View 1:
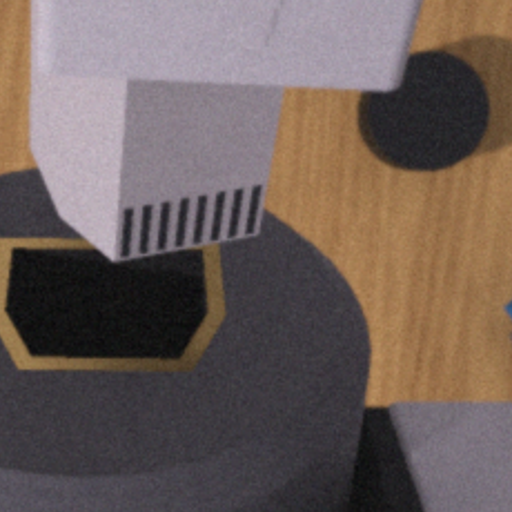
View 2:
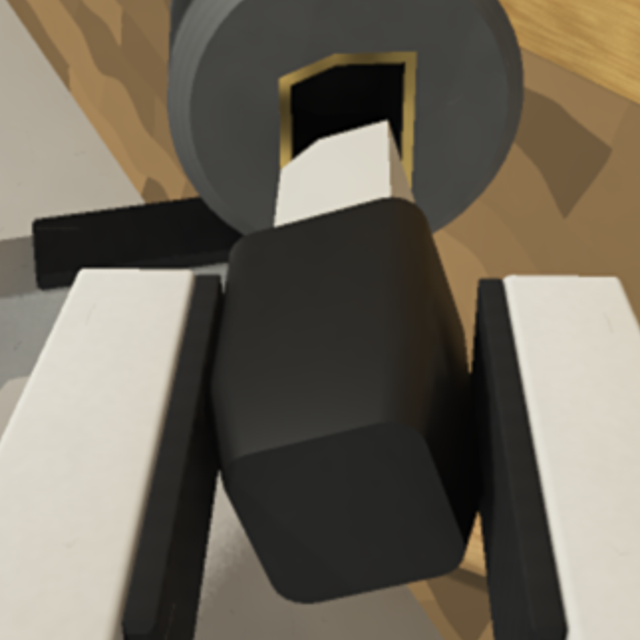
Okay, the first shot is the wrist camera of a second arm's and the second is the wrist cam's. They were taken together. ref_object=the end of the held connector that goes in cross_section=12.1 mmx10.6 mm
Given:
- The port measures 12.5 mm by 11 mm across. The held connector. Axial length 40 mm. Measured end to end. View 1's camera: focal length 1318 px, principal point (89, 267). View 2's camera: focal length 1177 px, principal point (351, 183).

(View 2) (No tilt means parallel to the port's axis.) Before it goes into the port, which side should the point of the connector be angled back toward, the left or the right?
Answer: It should be angled back toward the left.

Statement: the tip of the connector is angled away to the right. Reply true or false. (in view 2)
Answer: true

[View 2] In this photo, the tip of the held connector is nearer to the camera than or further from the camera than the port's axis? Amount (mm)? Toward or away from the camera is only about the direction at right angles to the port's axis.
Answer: Further, 2.5 mm

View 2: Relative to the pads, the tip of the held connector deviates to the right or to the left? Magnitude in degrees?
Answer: 0°

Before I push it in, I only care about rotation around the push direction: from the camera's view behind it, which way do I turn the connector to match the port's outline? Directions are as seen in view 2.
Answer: Clockwise

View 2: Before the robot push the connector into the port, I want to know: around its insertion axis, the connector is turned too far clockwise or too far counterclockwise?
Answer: Too far counterclockwise

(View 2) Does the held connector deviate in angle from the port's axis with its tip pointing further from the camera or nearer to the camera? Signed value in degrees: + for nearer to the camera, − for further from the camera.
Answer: 1

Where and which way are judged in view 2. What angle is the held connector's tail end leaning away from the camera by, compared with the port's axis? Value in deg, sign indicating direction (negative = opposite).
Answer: 1
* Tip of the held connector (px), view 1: (155, 190)
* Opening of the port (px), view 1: (106, 301)
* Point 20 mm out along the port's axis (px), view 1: (108, 3)
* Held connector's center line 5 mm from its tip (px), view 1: (162, 121)
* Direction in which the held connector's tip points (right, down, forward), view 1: [-0.04, 0.72, 0.70]
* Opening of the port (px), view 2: (347, 124)
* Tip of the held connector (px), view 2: (351, 191)
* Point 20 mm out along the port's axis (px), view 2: (376, 224)
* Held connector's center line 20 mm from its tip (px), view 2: (349, 322)
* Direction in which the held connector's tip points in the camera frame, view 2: [0.01, -0.50, 0.87]
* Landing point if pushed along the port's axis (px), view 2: (340, 150)
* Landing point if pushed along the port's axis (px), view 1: (151, 308)
